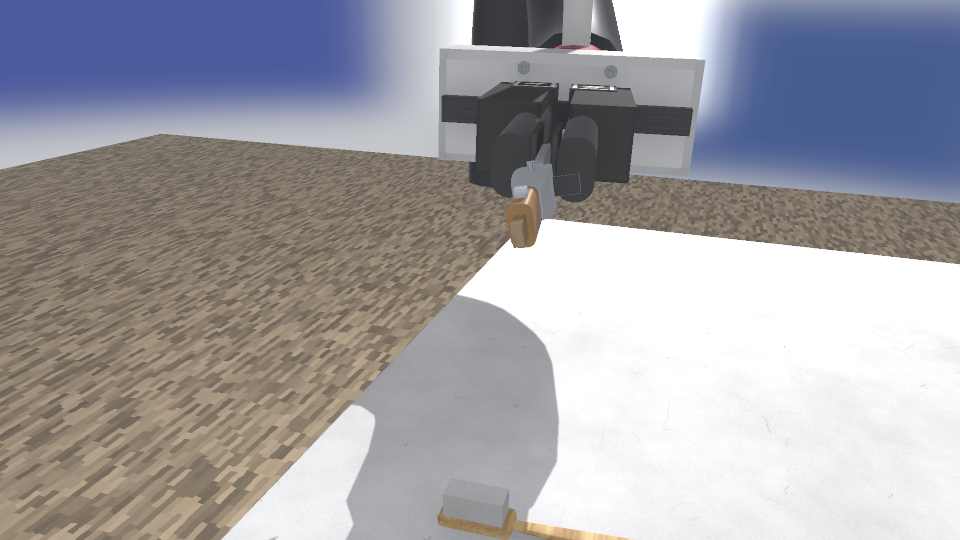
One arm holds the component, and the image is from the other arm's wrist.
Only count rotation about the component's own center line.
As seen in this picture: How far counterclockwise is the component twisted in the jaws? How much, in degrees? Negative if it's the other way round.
11
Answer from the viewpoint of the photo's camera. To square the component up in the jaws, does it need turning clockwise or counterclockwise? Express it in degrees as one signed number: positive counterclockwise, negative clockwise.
-11
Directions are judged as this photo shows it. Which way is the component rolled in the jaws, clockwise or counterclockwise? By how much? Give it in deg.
11° counterclockwise
